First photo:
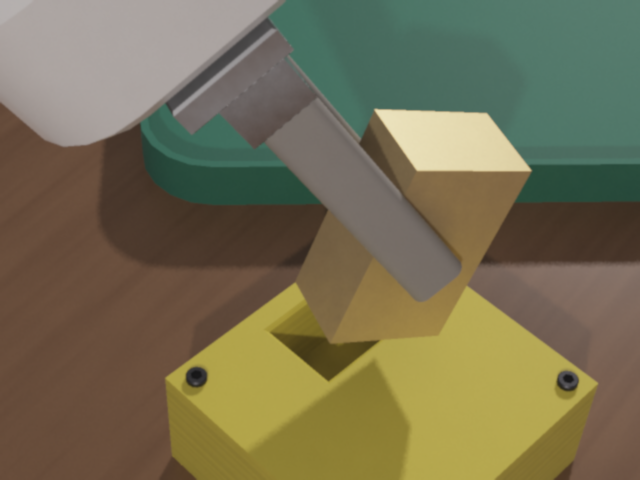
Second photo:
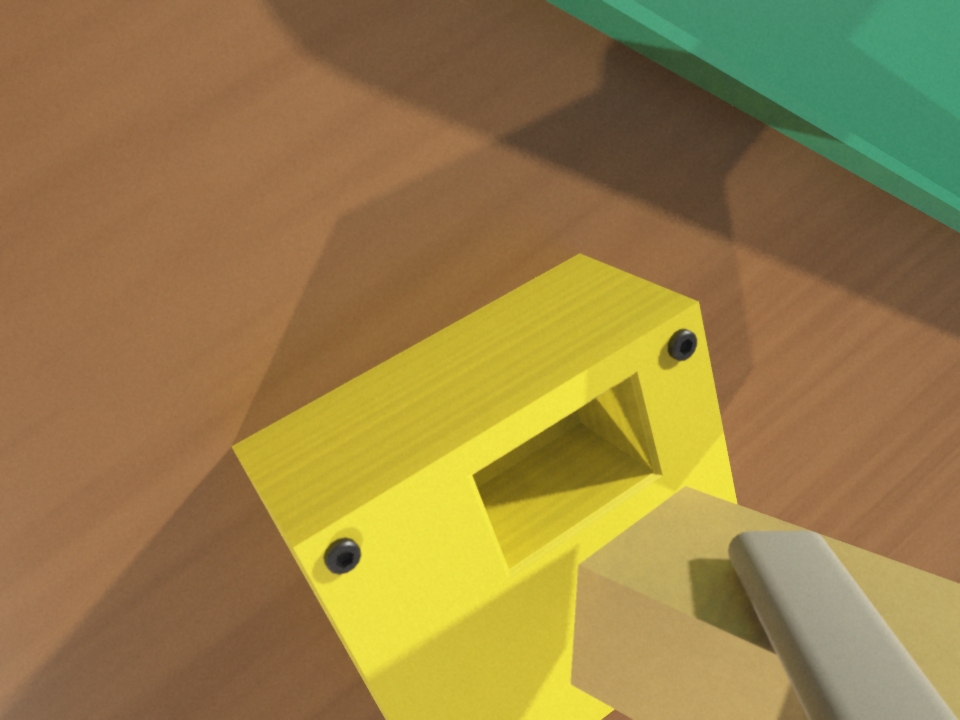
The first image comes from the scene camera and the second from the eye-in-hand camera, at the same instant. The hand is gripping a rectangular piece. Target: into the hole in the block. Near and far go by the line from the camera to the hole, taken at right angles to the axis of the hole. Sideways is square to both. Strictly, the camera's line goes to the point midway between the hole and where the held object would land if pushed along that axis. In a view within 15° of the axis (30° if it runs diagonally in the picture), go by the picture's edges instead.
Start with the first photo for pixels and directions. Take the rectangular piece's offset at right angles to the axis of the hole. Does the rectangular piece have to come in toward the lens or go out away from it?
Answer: out
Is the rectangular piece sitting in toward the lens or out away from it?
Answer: in
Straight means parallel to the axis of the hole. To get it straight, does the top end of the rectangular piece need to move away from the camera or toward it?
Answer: Toward
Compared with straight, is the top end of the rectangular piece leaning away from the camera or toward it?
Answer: Away
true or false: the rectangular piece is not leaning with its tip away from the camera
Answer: true
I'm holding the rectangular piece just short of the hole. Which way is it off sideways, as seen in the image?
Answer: Right.
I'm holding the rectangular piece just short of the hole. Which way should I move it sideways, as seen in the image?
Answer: Left.
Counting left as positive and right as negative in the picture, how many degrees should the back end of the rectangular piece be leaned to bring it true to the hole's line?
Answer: 17°
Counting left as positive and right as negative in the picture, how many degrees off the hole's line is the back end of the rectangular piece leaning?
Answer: -17°
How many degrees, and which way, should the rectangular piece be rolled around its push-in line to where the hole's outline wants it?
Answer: 21° counterclockwise.
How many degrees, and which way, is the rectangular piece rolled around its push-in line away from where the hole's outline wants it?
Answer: 21° clockwise.
